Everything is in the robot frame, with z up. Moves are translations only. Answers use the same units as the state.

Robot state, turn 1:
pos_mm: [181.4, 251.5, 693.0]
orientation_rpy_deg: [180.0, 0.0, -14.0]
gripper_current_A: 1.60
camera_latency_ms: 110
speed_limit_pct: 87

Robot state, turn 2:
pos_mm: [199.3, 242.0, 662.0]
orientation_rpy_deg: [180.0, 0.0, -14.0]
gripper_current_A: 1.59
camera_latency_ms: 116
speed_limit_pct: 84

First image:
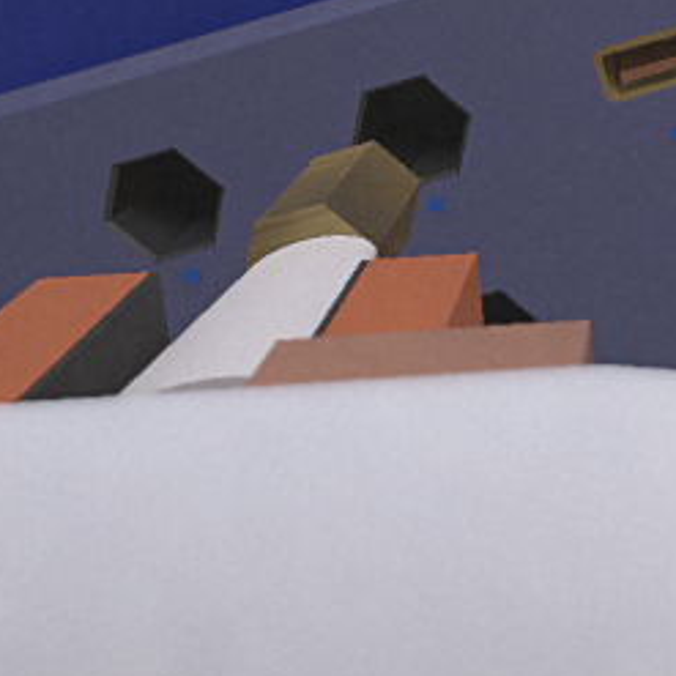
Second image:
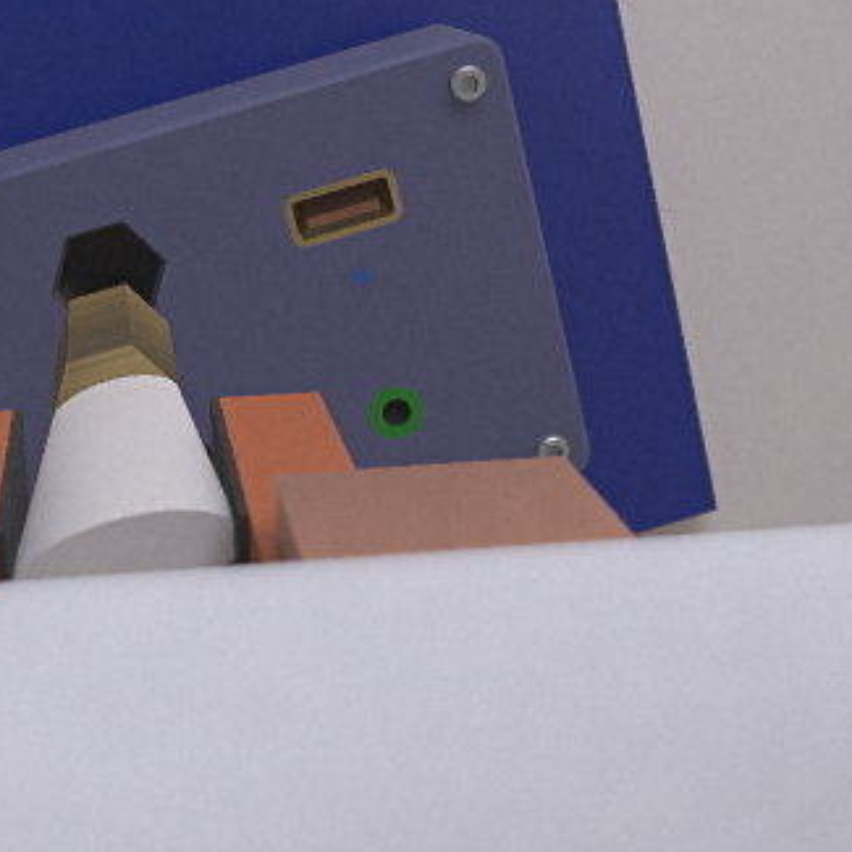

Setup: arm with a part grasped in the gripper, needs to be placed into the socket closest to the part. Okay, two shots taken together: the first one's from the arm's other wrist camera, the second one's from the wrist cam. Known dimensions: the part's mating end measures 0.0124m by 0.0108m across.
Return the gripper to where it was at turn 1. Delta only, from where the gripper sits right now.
[-17.9, 9.5, 31.0]
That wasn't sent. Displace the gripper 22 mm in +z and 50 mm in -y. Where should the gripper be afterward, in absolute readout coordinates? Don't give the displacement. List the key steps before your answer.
Now at [199.3, 242.0, 662.0]
Move by [0.0, -50.0, 22.0]
x: 199.3 + 0.0 = 199.3
y: 242.0 - 50.0 = 192.0
z: 662.0 + 22.0 = 684.0
Answer: [199.3, 192.0, 684.0]
